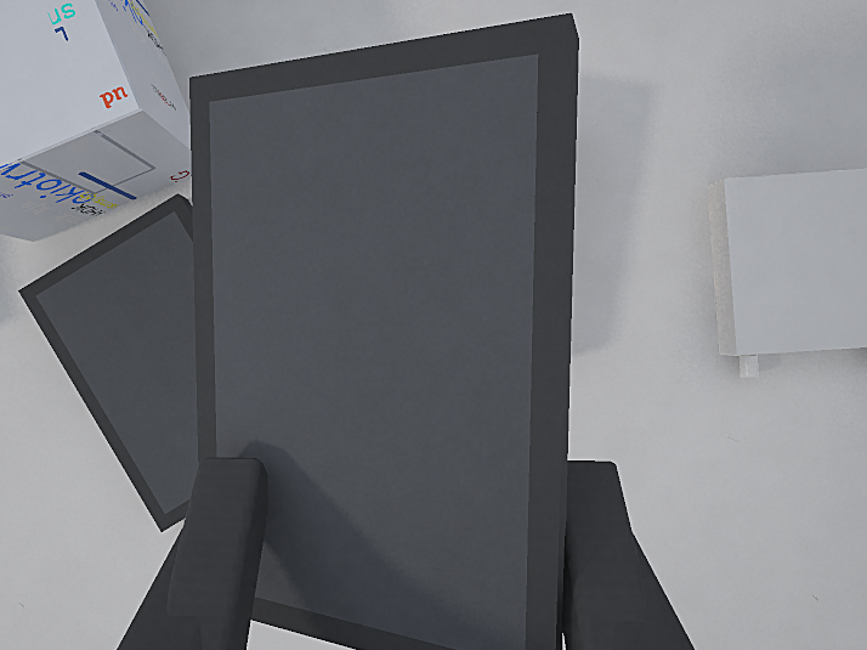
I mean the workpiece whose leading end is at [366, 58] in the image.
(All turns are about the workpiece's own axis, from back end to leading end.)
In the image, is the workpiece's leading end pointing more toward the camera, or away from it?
Away
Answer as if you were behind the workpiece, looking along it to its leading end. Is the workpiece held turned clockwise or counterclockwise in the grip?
Counterclockwise
